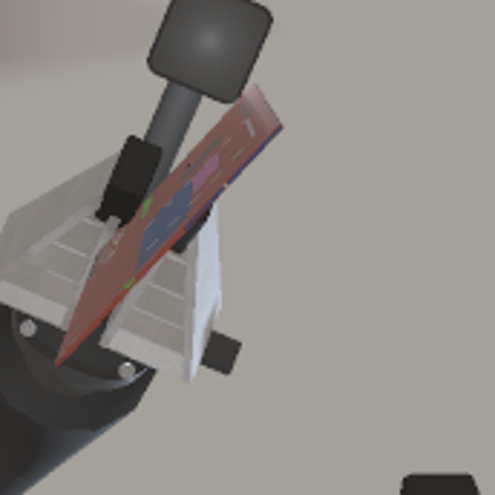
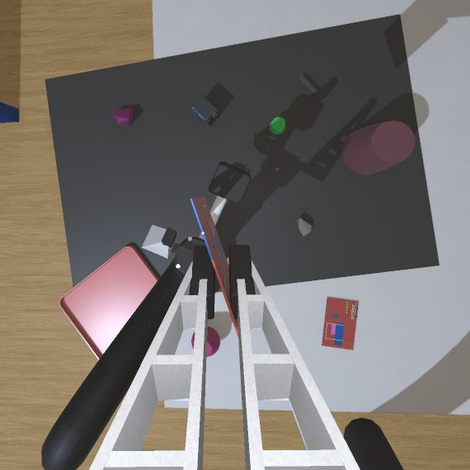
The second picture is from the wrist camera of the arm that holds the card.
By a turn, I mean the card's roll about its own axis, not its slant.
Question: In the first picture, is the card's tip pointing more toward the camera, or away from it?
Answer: toward

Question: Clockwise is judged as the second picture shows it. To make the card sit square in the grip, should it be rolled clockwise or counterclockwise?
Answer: clockwise

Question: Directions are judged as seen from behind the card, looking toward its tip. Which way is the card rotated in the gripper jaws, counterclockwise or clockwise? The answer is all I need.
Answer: counterclockwise
